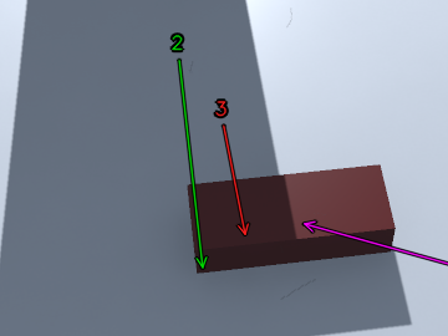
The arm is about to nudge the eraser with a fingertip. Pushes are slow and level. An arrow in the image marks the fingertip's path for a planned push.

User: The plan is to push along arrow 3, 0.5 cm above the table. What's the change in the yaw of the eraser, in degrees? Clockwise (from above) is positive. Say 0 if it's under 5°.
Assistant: -34

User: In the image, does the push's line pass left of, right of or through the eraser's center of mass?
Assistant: Left of it

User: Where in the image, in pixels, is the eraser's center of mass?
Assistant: (289, 218)

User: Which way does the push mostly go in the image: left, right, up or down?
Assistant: down

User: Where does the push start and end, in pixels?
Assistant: From (223, 125) to (245, 234)
